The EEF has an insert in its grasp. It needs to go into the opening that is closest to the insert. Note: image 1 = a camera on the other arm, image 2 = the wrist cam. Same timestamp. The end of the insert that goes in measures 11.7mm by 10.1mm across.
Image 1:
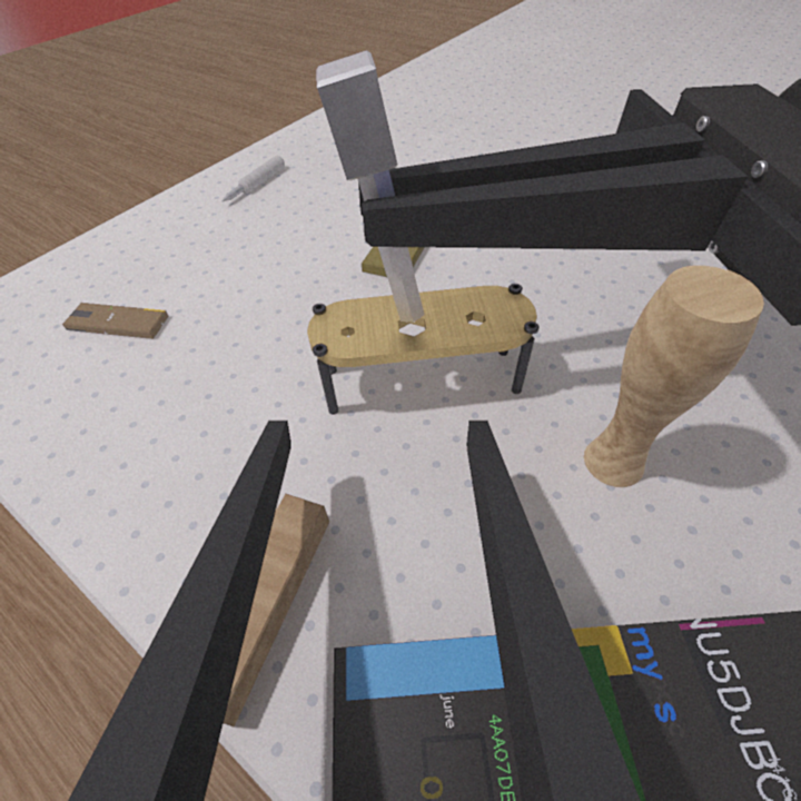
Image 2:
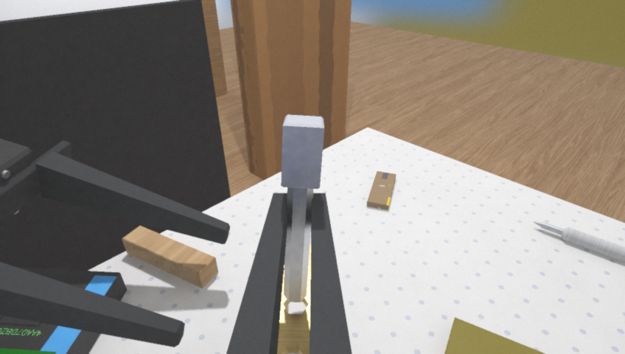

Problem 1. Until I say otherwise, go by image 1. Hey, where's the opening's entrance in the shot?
(412, 324)
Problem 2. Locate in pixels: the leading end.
(411, 314)
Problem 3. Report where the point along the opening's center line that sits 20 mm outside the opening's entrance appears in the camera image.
(411, 286)
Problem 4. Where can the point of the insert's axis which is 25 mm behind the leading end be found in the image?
(397, 263)
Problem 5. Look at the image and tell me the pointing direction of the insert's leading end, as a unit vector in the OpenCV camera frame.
[0.23, 0.64, 0.74]
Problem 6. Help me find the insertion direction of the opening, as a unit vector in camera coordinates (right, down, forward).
[0.04, 0.62, 0.78]
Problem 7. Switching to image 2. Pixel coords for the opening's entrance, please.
(295, 304)
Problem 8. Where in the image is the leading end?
(294, 296)
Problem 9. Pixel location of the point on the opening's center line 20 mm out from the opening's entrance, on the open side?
(294, 276)
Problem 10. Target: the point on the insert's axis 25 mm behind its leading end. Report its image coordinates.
(297, 253)
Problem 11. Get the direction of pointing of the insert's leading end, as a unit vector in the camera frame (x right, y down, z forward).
[-0.06, 0.93, 0.37]
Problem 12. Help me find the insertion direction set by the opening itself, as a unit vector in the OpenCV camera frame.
[0.00, 0.84, 0.54]
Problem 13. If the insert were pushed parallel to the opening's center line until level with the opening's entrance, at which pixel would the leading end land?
(295, 303)
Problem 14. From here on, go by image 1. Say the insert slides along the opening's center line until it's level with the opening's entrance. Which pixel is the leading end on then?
(412, 325)
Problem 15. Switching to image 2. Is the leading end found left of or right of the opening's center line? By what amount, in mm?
0.3 mm left
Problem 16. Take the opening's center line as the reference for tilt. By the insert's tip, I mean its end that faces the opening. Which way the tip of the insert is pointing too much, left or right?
It points too much to the left.
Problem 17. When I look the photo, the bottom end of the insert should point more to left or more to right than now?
right
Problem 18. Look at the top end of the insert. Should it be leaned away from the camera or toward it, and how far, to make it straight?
Toward the camera, 11 degrees
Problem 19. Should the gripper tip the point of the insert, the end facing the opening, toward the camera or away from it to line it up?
Away from it
